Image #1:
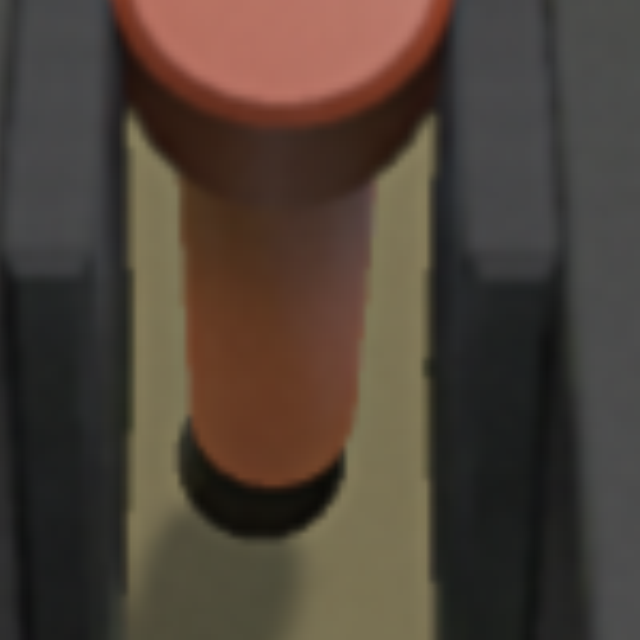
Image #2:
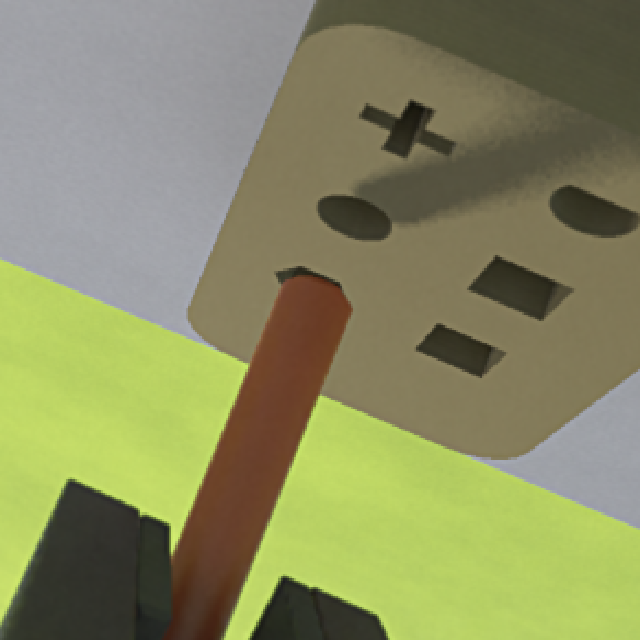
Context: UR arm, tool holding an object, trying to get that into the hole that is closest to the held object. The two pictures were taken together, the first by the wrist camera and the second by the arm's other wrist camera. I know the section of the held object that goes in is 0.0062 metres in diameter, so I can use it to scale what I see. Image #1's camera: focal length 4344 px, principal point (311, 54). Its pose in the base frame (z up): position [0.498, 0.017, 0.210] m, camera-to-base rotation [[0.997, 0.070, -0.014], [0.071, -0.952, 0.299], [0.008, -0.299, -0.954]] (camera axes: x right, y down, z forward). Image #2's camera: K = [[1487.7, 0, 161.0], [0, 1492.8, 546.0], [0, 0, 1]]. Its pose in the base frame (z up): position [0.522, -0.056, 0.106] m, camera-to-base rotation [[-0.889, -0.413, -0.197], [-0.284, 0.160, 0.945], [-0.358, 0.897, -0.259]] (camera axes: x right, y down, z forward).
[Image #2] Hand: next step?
It's lined up and straight, so guide it straight in.
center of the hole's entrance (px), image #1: (261, 457)
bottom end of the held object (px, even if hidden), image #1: (272, 408)
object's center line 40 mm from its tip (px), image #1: (279, 63)
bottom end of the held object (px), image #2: (319, 291)
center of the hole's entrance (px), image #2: (354, 218)
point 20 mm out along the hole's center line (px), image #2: (273, 428)
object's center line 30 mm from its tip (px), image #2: (186, 624)
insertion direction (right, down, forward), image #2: [0.36, -0.90, 0.26]
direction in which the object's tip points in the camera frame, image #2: [0.37, -0.90, 0.23]
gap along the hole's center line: 7 mm
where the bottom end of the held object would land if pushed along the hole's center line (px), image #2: (348, 217)
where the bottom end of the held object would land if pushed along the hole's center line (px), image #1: (272, 449)
